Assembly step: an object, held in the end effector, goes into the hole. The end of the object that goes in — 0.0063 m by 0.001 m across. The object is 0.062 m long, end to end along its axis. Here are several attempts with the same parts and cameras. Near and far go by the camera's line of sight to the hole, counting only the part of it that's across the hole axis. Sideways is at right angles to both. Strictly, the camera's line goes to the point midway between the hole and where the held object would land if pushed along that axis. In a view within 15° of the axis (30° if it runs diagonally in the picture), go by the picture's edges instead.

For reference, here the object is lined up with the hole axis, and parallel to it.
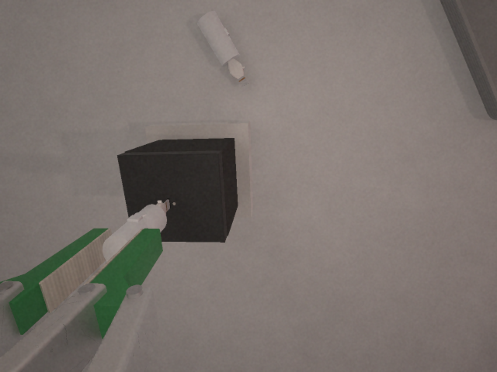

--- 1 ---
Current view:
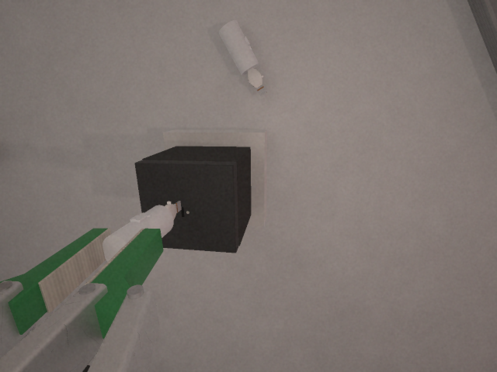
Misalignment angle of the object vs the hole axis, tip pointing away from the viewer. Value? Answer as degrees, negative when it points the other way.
-3
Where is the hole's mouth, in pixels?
(182, 212)
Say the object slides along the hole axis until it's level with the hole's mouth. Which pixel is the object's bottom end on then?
(181, 204)

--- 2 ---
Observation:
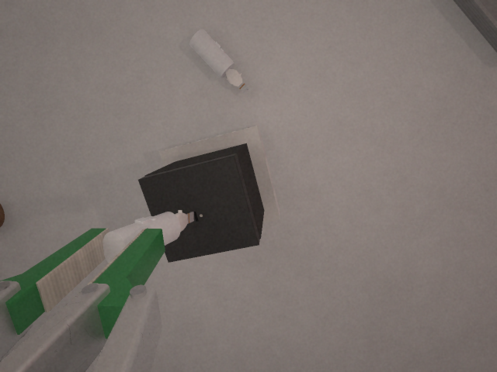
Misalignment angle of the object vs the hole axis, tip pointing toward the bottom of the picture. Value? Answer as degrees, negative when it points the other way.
+5
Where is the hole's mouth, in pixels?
(195, 216)
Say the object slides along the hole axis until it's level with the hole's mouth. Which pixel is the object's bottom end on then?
(193, 215)

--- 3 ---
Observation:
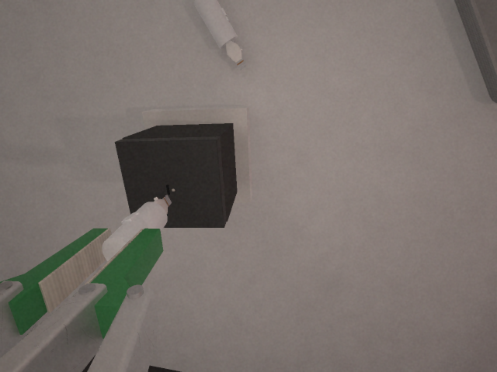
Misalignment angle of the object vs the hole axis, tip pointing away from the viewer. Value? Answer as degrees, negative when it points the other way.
-1
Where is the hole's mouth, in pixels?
(168, 190)
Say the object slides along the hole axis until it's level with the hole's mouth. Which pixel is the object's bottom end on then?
(170, 196)

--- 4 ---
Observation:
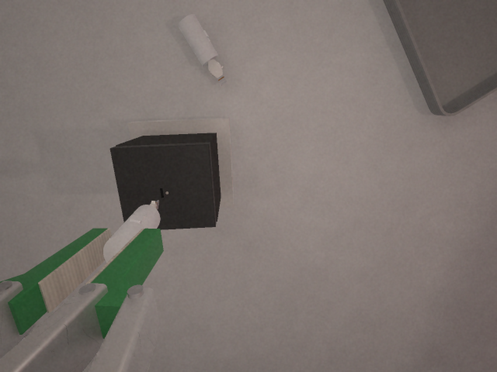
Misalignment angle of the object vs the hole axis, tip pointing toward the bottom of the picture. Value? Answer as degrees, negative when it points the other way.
0
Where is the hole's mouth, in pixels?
(161, 193)
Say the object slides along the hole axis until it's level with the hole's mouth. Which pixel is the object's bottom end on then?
(163, 197)

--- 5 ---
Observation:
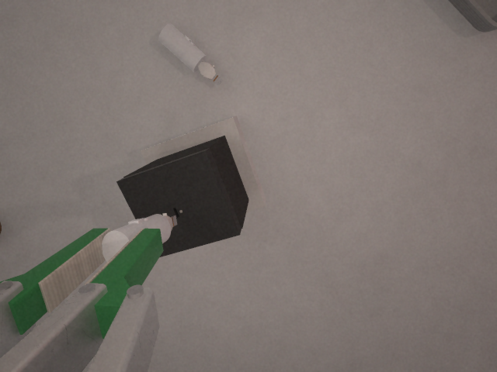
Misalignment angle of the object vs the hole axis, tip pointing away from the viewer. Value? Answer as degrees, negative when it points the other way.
+7
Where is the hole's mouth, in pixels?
(176, 212)
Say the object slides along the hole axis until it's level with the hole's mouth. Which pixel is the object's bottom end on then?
(178, 217)

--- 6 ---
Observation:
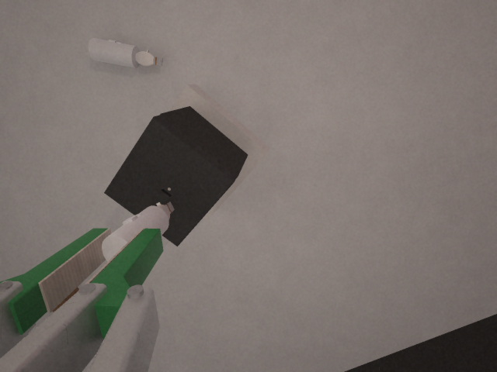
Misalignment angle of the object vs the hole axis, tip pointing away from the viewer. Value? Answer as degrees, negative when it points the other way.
+3
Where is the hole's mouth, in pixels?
(166, 192)
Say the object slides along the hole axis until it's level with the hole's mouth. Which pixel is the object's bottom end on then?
(172, 205)

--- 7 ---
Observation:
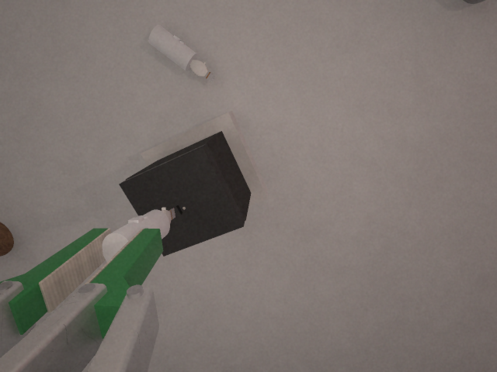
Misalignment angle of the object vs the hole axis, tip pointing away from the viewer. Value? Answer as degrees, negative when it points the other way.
+4
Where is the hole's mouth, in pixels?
(179, 209)
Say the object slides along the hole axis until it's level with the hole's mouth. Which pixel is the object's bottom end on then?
(177, 208)
